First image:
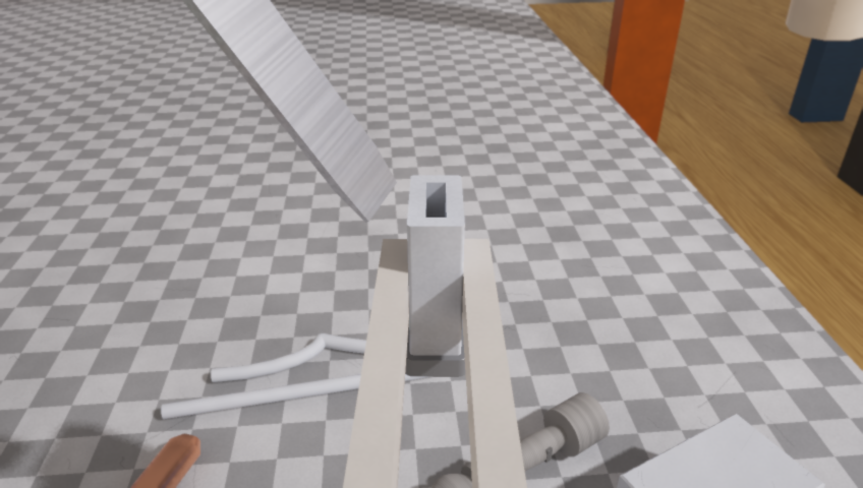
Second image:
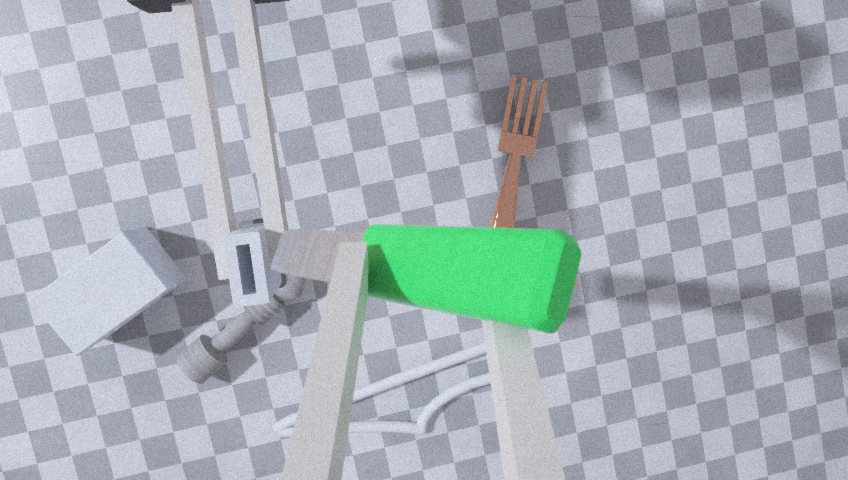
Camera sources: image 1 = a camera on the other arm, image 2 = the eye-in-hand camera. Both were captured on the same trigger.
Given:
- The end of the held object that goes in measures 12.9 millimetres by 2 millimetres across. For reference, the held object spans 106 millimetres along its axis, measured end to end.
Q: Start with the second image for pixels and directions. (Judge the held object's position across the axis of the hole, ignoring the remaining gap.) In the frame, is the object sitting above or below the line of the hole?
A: Above
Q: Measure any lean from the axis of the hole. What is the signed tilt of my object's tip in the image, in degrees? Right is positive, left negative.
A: -32°
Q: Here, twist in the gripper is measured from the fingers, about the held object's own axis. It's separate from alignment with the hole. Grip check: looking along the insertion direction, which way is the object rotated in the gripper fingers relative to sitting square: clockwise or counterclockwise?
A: Clockwise
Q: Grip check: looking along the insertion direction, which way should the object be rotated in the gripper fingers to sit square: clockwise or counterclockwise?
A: Counterclockwise
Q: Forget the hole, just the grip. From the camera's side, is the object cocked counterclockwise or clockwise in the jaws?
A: clockwise
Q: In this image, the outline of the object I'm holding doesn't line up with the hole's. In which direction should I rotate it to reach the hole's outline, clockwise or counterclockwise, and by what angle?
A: Counterclockwise, 29°.
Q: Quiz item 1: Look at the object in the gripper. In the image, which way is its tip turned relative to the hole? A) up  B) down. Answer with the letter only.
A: B
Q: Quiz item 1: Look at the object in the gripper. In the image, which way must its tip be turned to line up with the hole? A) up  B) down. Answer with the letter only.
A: A
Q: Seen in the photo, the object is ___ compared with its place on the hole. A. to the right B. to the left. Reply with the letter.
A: A
